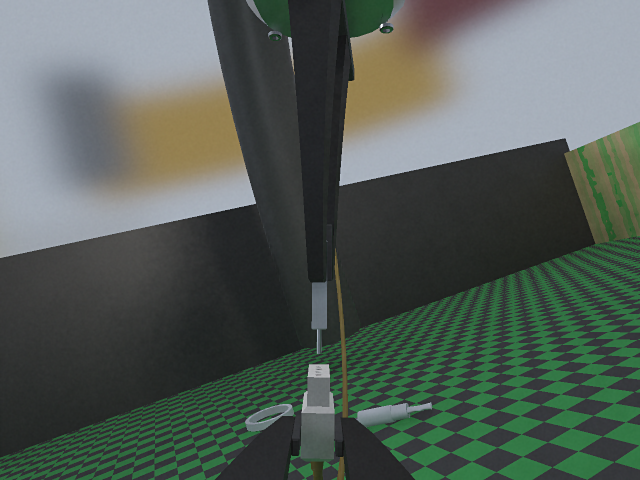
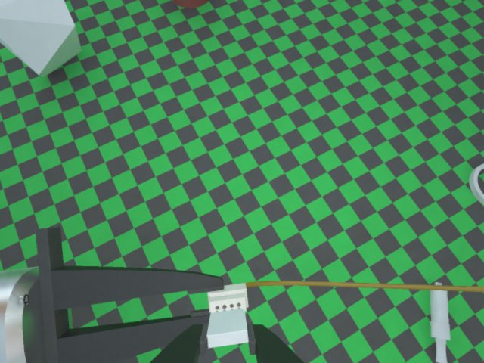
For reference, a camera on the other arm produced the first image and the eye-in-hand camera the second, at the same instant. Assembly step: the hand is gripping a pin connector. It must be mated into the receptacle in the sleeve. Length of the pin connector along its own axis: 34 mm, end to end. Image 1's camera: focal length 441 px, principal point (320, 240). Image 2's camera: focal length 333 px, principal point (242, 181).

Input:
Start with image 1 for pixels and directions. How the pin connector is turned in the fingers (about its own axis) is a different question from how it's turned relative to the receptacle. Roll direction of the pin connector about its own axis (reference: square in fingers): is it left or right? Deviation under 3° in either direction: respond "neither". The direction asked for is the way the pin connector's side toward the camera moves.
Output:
right
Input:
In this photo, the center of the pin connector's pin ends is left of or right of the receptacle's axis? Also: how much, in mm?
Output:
0.1 mm left
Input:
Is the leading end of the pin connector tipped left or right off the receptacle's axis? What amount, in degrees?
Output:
0°
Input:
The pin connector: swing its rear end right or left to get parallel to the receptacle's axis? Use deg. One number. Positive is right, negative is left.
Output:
0
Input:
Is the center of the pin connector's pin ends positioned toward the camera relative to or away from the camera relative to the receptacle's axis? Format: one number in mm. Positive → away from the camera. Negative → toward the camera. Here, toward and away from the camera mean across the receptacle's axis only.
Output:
0.1
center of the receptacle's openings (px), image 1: (318, 370)
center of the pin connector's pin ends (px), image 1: (319, 350)
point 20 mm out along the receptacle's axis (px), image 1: (320, 306)
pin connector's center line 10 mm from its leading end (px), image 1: (319, 318)
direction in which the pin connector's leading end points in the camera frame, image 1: [-0.01, 1.00, -0.06]
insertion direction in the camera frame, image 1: [-0.02, 1.00, -0.06]
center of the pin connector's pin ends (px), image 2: (228, 310)
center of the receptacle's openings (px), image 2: (228, 306)
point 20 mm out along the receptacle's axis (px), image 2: (227, 320)
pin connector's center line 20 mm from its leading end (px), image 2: (228, 325)
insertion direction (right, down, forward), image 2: [-0.04, 0.07, 1.00]
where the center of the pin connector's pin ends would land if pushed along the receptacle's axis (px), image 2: (228, 306)
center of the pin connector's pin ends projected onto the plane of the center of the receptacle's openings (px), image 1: (318, 370)
